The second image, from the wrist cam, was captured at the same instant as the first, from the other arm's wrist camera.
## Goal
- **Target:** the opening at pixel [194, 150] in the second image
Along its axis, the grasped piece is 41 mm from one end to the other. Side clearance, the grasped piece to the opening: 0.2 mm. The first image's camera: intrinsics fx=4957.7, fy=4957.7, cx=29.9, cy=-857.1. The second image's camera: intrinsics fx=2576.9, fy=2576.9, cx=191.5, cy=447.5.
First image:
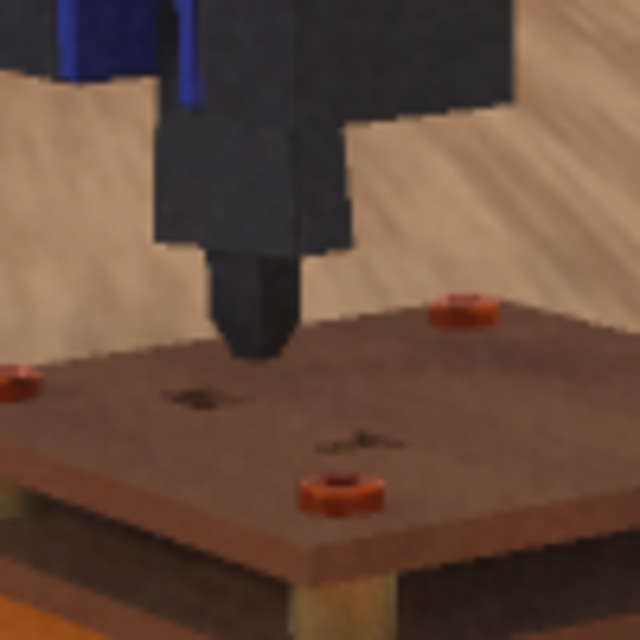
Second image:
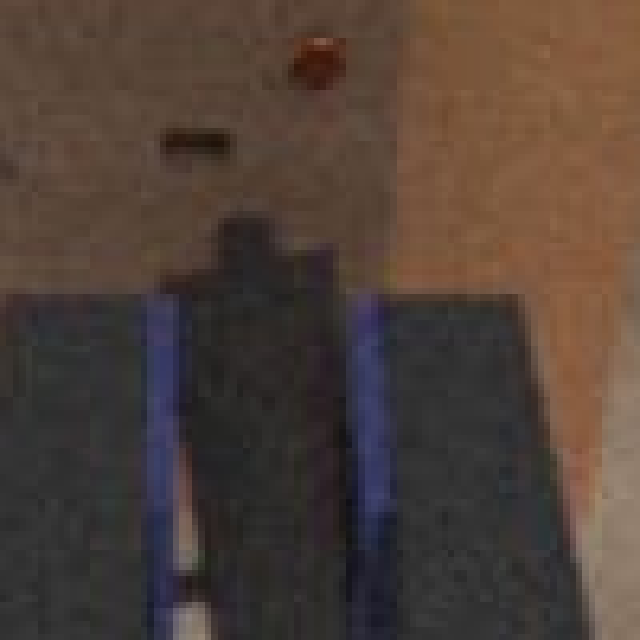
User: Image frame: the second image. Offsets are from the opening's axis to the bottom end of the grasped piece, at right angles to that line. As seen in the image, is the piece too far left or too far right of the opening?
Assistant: Too far right

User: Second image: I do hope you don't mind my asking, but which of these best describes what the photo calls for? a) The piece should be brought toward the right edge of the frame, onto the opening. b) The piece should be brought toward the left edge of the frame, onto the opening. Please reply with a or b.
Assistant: b

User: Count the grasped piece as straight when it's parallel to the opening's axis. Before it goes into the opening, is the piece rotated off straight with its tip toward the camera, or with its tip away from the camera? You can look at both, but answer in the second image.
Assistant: It's rotated with its tip toward the camera.

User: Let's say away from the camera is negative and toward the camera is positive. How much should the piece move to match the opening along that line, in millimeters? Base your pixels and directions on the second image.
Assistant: +5 mm

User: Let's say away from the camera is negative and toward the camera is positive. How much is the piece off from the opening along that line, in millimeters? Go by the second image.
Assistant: -5 mm

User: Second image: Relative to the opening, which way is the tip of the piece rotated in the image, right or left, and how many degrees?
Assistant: Left, 3 degrees

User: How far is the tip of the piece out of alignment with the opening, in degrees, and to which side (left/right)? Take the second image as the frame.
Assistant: 3 degrees, left

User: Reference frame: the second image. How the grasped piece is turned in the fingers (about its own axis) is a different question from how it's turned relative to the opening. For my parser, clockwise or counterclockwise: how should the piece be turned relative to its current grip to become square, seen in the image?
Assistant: clockwise

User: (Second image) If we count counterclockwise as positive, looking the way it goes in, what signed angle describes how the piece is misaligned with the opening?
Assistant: 11°

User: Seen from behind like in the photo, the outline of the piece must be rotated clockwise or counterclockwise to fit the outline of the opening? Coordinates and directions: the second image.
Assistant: clockwise

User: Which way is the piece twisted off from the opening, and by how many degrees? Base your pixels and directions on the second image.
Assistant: Counterclockwise, 11°
